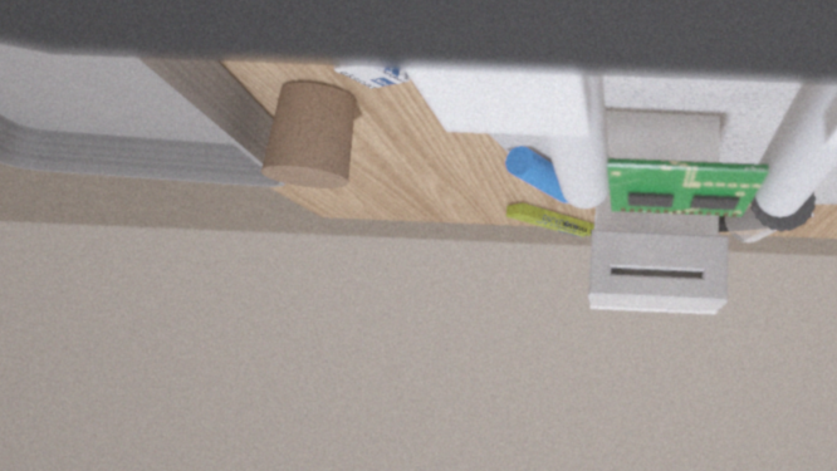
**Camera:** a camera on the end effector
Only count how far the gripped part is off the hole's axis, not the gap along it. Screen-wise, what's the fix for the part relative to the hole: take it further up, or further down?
Take it further down on the screen.
